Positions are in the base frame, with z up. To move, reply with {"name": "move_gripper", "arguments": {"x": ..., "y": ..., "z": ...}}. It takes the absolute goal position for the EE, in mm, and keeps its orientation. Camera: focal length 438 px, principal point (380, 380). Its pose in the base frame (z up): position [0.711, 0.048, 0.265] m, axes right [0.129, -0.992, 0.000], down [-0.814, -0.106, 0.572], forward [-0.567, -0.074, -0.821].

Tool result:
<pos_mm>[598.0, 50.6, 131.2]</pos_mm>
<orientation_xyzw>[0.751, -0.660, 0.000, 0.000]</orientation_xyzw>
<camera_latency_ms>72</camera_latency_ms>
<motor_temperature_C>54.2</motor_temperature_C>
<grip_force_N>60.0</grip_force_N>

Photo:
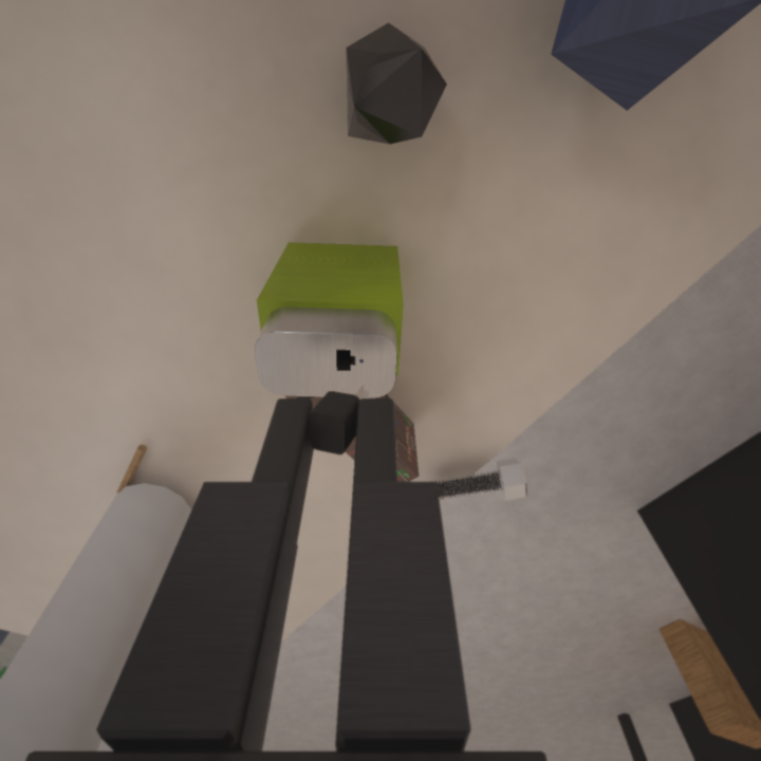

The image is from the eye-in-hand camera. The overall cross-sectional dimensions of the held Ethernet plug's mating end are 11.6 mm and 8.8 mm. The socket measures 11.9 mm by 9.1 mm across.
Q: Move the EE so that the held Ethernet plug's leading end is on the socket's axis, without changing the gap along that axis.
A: {"name": "move_gripper", "arguments": {"x": 599.9, "y": 58.0, "z": 131.2}}
